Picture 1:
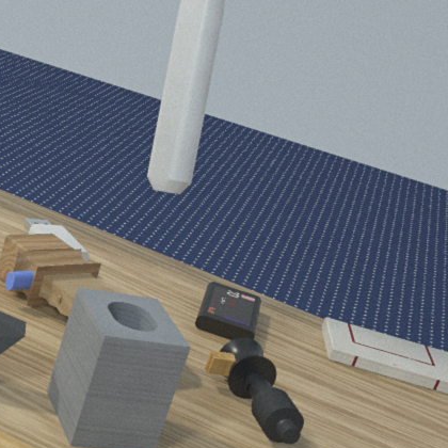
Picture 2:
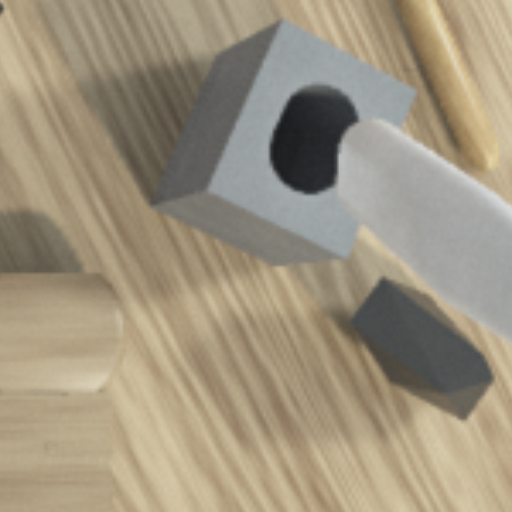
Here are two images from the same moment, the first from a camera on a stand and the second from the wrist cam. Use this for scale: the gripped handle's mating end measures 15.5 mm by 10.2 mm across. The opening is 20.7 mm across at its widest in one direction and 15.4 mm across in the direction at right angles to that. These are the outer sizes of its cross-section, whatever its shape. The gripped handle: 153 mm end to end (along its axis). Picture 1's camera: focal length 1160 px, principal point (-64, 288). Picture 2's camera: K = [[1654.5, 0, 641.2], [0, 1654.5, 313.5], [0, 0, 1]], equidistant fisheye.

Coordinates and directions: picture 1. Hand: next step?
Tilt the gripped handle's back end 7° to the right and 16° nearer to the camera, pivoting on its leading end. Turn it 24° clockwise, as seen from its back end. Shift the gripped handle 0.0106 m nearer to the camera. Then guide it straight in.
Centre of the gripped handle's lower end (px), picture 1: (166, 192)
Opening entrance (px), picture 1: (132, 316)
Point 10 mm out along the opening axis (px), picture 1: (141, 289)
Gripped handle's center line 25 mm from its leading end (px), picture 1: (181, 115)
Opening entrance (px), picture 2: (314, 138)
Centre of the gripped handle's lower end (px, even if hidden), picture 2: (363, 163)
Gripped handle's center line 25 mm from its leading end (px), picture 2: (404, 195)
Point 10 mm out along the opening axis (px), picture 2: (334, 132)
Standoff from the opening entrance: 0.0407 m
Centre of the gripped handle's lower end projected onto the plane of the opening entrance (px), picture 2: (279, 183)
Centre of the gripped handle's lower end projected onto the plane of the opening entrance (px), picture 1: (130, 303)
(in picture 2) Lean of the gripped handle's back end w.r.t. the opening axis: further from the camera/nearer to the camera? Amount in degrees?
12° nearer
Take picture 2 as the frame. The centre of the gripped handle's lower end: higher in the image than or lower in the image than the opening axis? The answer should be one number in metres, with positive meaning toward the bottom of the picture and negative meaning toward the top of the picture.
+0.0062
